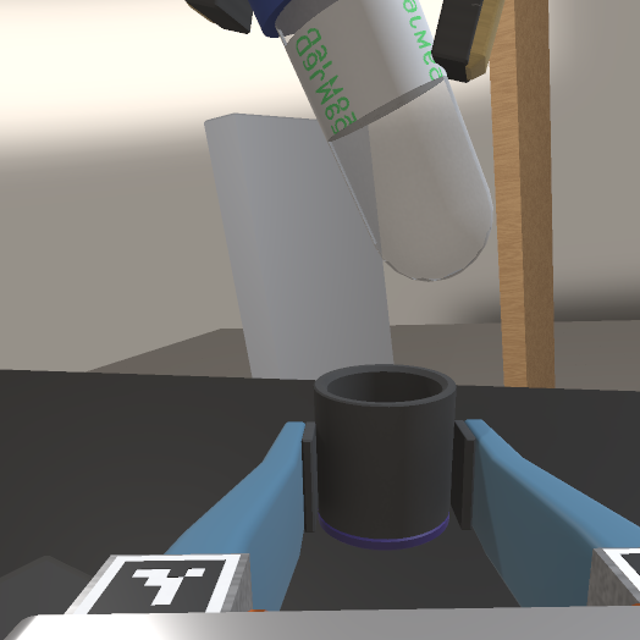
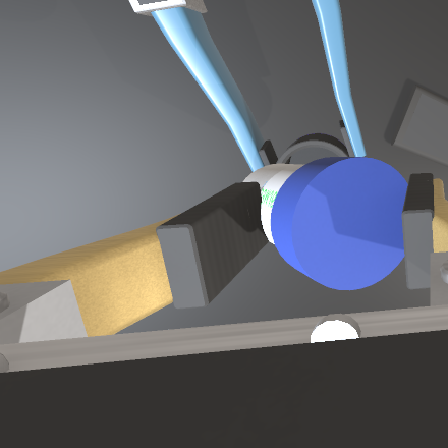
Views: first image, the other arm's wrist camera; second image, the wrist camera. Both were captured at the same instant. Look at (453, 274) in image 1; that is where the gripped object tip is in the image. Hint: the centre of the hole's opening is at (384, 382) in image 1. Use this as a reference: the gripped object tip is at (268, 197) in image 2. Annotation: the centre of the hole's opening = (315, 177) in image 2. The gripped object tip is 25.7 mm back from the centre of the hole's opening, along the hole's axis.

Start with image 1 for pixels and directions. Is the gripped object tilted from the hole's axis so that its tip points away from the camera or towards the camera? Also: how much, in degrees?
3 deg away
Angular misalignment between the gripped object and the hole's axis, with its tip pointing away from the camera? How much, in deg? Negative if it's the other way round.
3
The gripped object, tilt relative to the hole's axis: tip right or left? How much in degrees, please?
25 deg right
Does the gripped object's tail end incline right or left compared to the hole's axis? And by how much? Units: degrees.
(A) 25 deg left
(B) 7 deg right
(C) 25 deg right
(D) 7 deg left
A
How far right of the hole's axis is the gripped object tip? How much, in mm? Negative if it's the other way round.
15.2
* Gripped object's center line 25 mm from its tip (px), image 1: (408, 164)
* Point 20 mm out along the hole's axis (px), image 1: (385, 298)
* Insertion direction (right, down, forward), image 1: [0.01, 0.93, 0.38]
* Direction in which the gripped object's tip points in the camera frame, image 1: [0.43, 0.83, 0.34]
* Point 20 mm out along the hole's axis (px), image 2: (312, 187)
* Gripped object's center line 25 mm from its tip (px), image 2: (291, 204)
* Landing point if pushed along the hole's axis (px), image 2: (278, 183)
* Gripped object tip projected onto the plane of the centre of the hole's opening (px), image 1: (448, 384)
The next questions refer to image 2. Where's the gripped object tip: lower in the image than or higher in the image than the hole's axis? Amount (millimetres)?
1.6 mm lower
